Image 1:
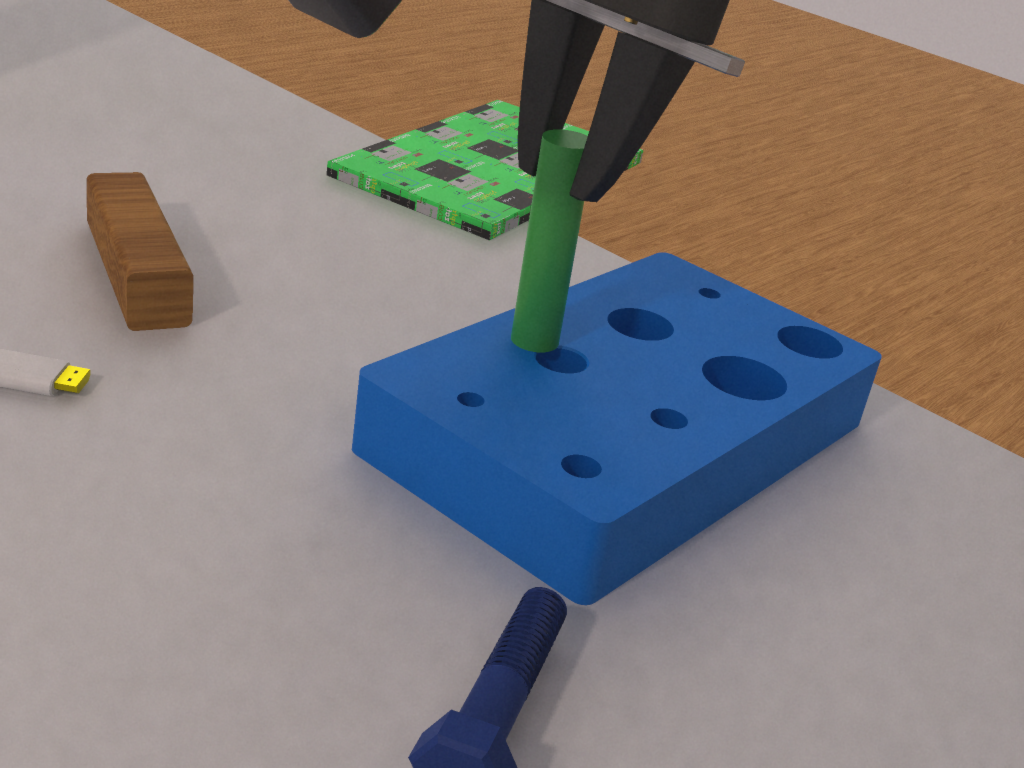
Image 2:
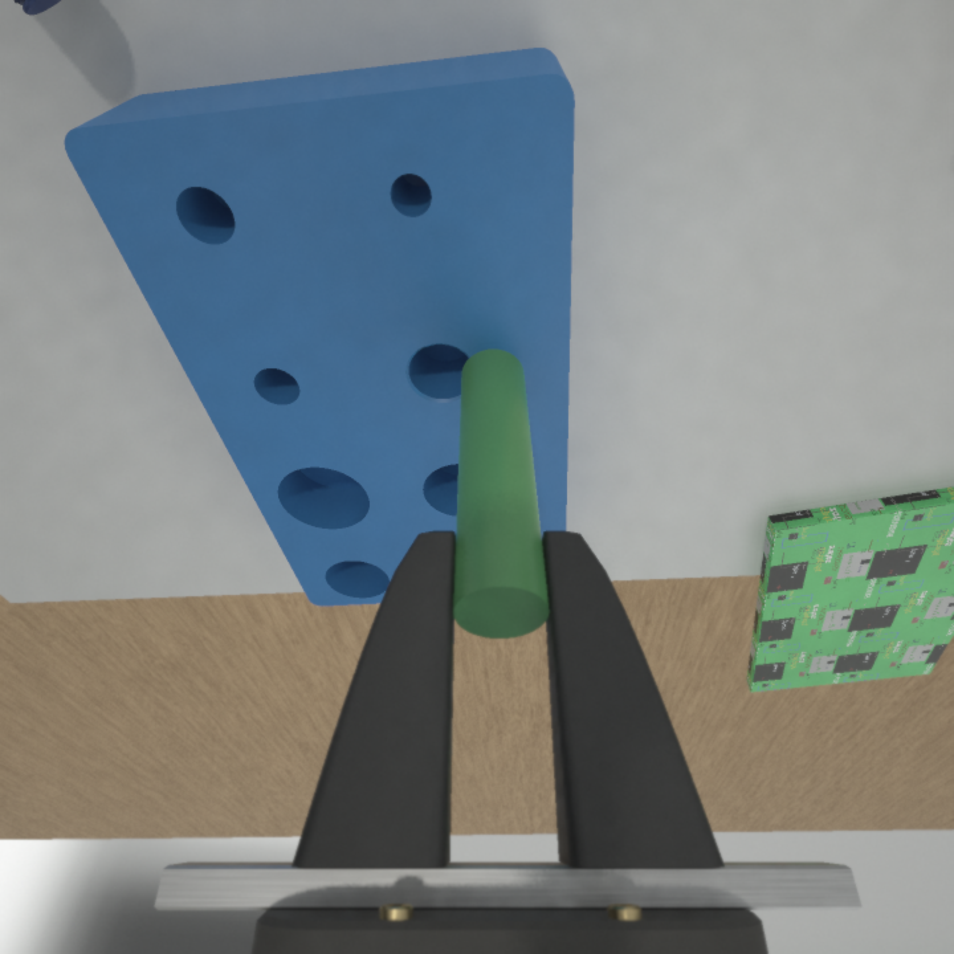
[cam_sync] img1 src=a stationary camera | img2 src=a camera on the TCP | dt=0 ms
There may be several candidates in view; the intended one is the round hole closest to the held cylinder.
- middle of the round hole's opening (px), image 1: [561, 359]
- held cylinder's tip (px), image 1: [534, 340]
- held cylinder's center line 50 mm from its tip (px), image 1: [553, 227]
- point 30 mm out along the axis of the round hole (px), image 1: [574, 292]
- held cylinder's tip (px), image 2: [492, 376]
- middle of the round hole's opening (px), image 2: [441, 374]
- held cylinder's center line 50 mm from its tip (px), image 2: [496, 489]
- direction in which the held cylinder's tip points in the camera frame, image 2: [0.00, -0.70, 0.72]
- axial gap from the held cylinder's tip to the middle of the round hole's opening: 0.2 mm
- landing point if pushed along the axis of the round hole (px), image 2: [492, 375]
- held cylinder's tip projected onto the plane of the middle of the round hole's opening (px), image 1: [534, 340]
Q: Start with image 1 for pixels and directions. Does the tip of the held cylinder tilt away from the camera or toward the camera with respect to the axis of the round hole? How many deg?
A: 0 degrees
